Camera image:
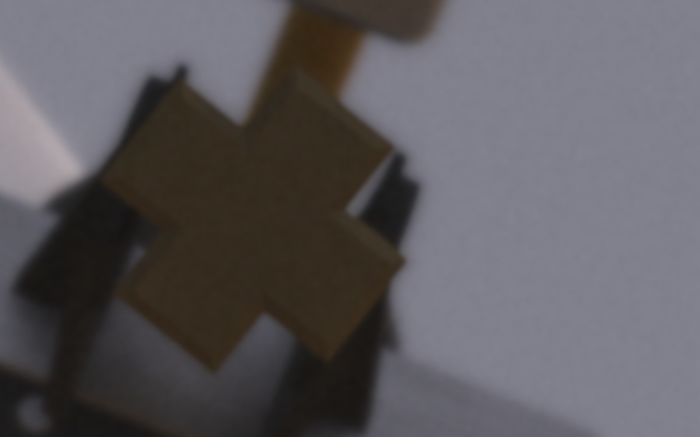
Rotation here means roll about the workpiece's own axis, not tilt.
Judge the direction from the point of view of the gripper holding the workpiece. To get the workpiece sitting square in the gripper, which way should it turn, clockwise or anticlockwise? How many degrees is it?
16.6° clockwise
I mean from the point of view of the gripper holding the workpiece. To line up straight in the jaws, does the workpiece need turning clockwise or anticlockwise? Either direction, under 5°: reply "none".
Clockwise
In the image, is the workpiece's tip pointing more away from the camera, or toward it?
Toward
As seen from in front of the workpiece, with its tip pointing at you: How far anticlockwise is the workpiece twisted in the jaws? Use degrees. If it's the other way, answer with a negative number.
-16.6
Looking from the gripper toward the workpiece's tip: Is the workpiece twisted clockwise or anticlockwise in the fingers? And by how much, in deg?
16.6° anticlockwise
